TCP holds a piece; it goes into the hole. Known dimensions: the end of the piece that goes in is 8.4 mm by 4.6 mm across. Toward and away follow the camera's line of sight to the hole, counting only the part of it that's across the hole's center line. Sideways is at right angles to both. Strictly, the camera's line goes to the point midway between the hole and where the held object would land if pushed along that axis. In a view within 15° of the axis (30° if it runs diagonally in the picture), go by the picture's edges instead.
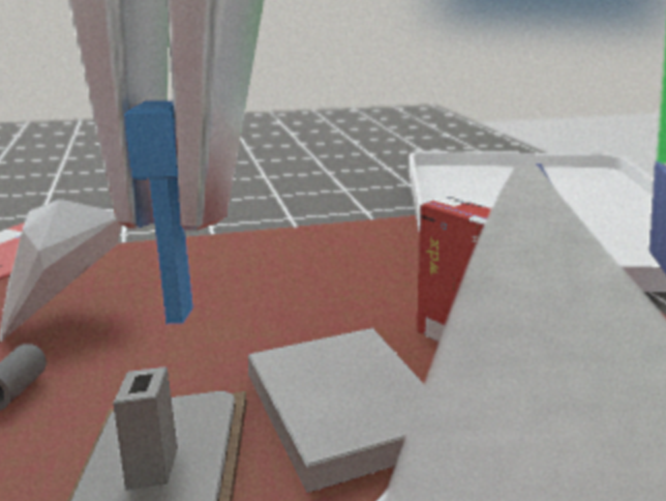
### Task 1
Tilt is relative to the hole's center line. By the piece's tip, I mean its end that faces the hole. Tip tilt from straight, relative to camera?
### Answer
2° away from the camera.
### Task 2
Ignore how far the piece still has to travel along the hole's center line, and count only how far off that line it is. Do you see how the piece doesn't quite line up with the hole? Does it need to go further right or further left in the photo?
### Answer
It needs to go further left.
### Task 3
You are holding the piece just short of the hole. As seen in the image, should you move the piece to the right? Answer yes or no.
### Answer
No
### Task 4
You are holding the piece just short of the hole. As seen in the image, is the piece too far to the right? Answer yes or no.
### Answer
Yes
